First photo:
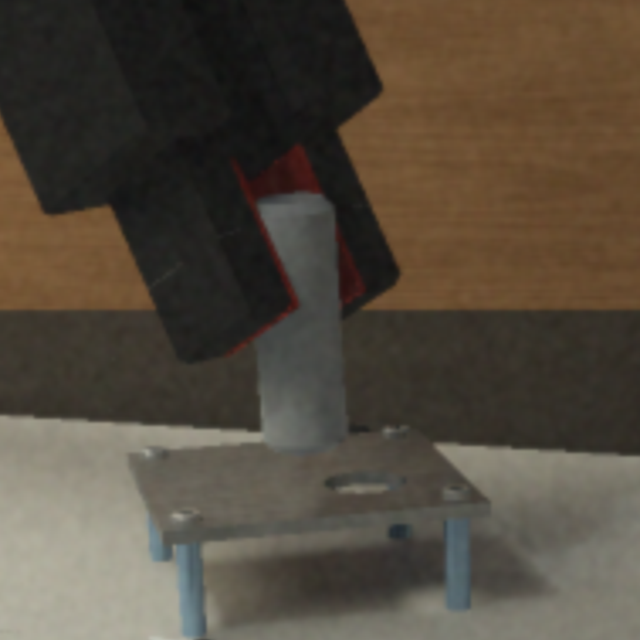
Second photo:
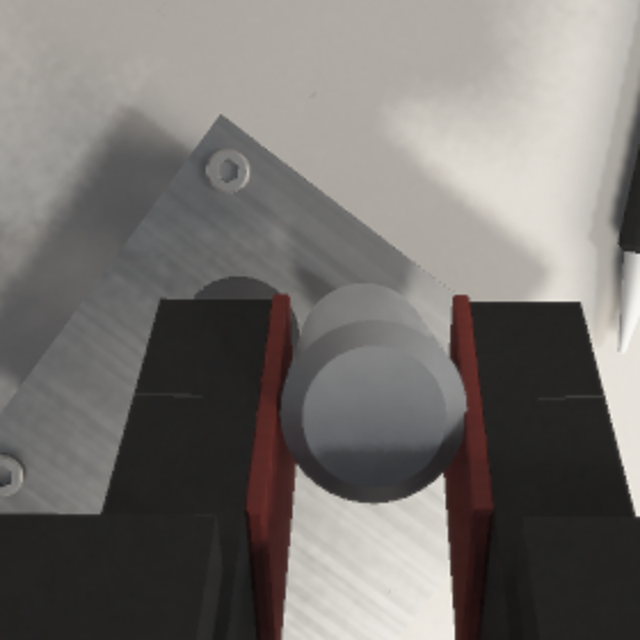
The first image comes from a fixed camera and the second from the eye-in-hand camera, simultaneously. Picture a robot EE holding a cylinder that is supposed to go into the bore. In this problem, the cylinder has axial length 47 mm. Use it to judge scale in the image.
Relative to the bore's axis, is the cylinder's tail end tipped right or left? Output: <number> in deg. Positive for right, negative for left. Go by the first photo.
-1

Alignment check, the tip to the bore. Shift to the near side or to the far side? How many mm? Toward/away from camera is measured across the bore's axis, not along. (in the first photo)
13.1 mm to the far side

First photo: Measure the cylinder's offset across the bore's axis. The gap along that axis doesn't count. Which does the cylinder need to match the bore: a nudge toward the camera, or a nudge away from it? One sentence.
It needs a nudge away from the camera.

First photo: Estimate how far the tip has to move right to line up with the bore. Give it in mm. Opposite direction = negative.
+11.6

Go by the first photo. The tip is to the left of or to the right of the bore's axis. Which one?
Left

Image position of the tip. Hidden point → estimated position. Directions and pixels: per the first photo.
(305, 446)

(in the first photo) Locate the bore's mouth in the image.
(365, 481)

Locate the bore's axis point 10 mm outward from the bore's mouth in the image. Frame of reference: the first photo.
(363, 433)

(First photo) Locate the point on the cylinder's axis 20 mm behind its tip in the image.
(299, 344)

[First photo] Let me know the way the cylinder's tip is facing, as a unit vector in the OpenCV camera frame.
[0.07, 0.92, 0.39]

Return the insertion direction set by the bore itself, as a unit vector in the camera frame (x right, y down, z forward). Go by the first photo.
[0.04, 0.93, 0.37]

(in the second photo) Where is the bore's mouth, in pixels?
(238, 336)

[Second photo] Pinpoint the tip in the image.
(363, 345)

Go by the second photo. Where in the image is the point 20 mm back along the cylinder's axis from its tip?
(367, 368)

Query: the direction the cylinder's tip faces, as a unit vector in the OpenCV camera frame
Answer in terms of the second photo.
[-0.04, -0.13, 0.99]

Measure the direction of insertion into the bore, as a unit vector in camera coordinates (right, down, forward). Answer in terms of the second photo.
[-0.01, -0.12, 0.99]

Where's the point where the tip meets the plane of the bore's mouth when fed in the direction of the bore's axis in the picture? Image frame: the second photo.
(364, 335)

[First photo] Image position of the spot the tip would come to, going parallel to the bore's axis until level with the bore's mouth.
(308, 501)
